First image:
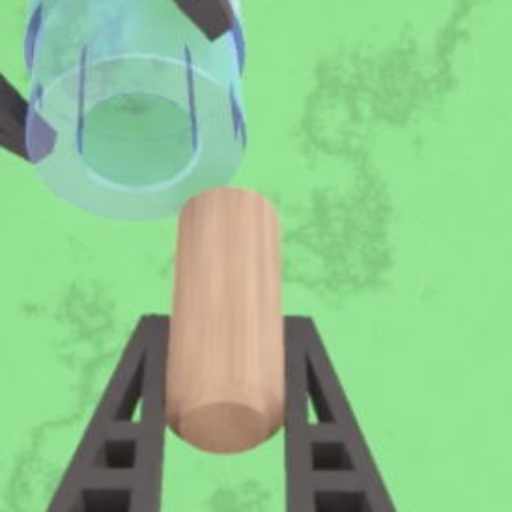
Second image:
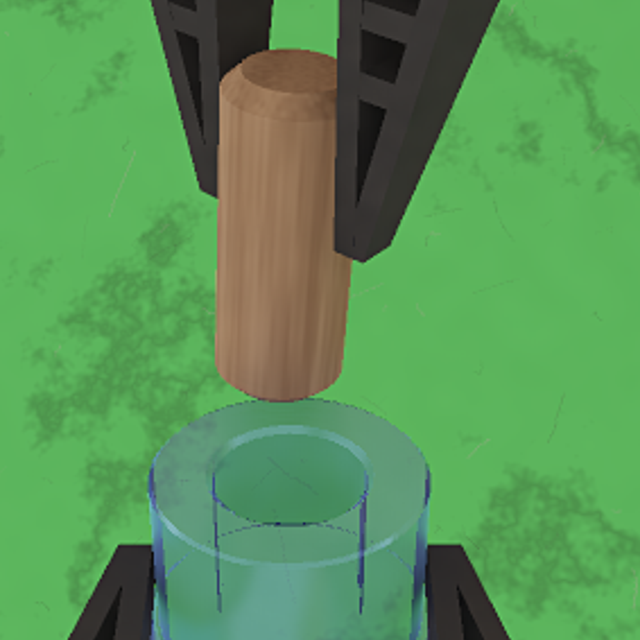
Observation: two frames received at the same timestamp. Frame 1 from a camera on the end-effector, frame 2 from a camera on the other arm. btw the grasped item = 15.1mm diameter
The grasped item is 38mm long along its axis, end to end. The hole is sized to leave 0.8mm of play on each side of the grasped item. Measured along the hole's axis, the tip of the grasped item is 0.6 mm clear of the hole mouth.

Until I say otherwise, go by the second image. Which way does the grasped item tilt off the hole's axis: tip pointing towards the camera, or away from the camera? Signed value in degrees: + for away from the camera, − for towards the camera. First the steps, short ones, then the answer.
If it were straight, the grasped item would be seen about 58° from end-on
It's seen about 54° from end-on
Its rear end leans 58 - 54 = 4° towards the camera, so its tip points away from the camera
Answer: +4
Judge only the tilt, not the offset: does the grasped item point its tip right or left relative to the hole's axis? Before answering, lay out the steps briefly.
Tip at (278, 374)
30 mm back along its center line: (291, 143)
If it were straight, that would be at (275, 134)
The difference has a component of 15.5 px right
At about 9.52 px/mm, that's 15.5 / 9.52 = 1.6 mm
Its rear end leans asin(1.6 / 30) = 3° that way, so its tip points left
Answer: Left
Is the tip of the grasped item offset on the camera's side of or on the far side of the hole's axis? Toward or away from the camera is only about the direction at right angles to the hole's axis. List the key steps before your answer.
The second image: tip at (278, 374), hole at (289, 473)
The first image: tip at (228, 215), hole at (137, 145)
Let g be the gap along the axis, d the offset away from the second image's camera, and s the offset to the right in the second image
s ≈ -1.2 mm
In the second image it looks 11.7 mm out along the axis: 0.8 g + 0.6 d = 11.7
In the first image it looks 13.3 mm across the axis (right is positive): 0.66 d - 0.75 s = 13.3
Solving: g = 0.5 mm, d = 18.8 mm
Answer: Far side
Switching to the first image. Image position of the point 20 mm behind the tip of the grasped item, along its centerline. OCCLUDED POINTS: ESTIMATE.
(226, 317)
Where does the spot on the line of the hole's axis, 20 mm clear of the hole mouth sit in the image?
(139, 249)
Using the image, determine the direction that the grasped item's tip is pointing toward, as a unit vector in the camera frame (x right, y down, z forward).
[0.00, -0.69, 0.72]
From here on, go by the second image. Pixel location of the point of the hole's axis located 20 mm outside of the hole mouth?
(288, 310)
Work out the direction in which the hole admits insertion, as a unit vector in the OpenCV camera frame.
[0.00, 0.82, 0.57]
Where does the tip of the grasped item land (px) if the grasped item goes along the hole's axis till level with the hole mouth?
(278, 379)
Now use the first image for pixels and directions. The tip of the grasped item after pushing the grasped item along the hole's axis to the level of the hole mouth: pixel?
(228, 212)
